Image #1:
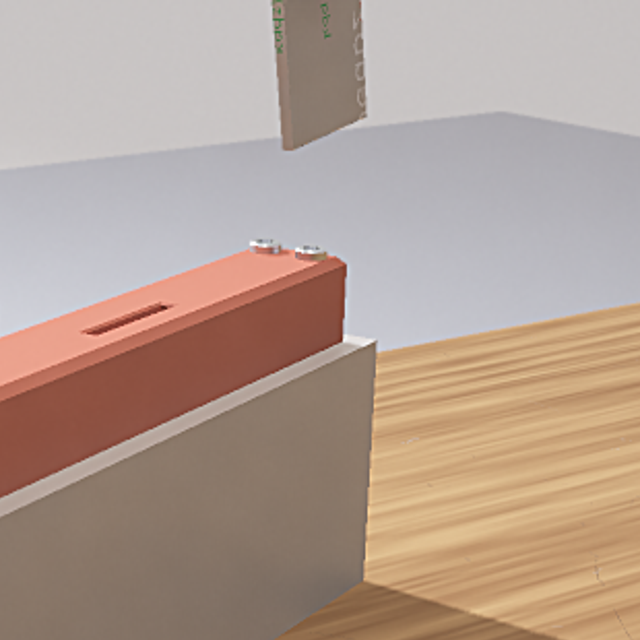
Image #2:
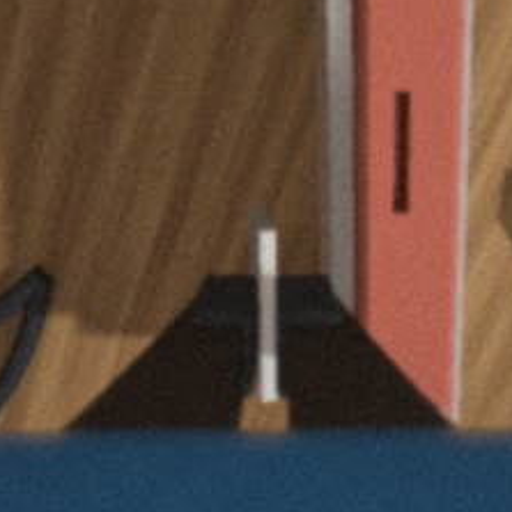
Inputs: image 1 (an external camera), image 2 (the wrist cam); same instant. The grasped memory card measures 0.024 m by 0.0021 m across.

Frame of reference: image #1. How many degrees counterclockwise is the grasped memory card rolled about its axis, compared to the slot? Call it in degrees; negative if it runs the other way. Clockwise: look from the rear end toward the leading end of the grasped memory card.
-2
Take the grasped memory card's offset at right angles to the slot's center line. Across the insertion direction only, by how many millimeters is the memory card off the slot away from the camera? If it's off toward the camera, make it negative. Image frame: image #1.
-3 mm
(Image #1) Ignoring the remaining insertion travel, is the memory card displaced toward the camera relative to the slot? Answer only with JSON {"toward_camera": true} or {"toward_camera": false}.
{"toward_camera": true}
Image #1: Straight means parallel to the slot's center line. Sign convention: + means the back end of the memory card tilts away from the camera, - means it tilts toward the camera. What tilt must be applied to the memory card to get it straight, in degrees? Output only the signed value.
+3
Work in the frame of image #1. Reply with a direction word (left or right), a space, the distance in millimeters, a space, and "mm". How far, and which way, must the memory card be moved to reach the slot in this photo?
left 33 mm
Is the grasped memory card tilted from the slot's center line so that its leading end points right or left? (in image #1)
right
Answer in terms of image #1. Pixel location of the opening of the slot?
(129, 318)
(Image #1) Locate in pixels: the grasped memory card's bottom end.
(325, 133)
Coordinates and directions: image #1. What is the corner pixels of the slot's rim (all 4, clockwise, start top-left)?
(82, 332), (161, 302), (175, 305), (95, 334)
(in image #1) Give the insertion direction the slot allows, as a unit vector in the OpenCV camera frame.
[0.00, 0.94, 0.35]
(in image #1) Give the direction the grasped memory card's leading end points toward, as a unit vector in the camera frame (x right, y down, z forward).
[0.12, 0.92, 0.38]
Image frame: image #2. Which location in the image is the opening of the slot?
(400, 153)
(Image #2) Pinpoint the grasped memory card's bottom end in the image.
(256, 272)
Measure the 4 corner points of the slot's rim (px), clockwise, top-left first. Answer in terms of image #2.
(394, 91), (408, 91), (407, 213), (393, 213)
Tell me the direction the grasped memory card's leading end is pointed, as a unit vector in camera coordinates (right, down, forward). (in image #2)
[-0.08, -0.22, 0.97]
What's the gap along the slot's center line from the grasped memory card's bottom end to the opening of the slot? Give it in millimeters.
33 mm
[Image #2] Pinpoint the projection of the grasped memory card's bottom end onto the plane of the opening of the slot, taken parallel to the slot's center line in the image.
(258, 226)
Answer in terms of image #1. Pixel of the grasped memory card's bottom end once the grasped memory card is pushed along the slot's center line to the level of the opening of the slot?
(317, 326)
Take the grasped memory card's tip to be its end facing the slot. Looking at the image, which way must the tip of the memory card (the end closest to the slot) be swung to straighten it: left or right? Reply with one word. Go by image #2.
right
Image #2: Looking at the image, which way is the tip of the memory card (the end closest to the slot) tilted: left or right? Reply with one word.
left
